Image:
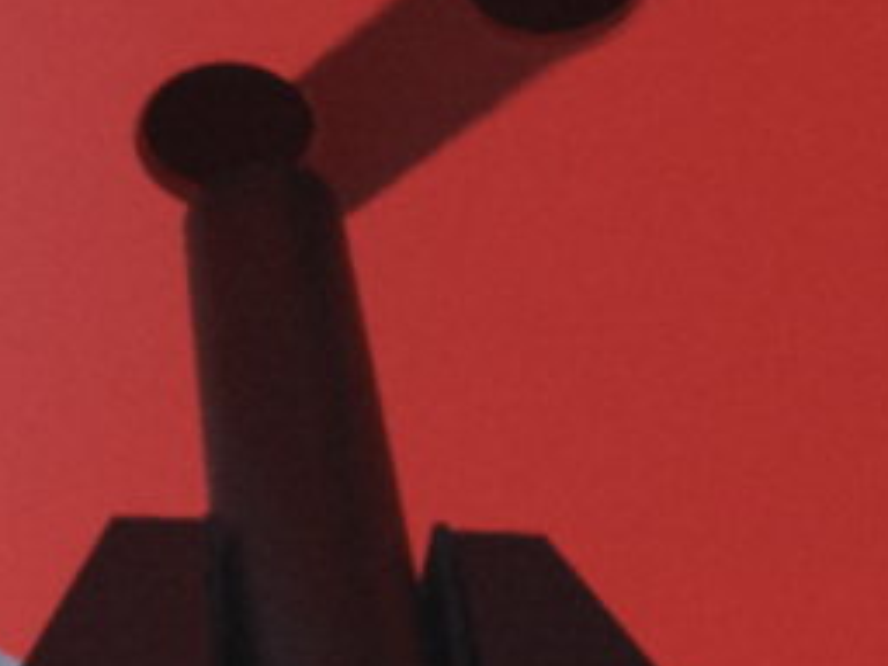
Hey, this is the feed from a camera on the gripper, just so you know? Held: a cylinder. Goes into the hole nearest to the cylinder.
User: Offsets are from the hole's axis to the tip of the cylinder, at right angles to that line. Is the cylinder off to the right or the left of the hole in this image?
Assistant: The right
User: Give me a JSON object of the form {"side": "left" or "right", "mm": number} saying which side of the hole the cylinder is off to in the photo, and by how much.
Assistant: {"side": "right", "mm": 2.4}
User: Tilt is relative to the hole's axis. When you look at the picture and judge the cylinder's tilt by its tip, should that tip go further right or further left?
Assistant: The tip should go further right.
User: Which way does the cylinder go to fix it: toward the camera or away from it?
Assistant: Toward the camera, 5.0 mm.
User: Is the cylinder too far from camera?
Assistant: Yes
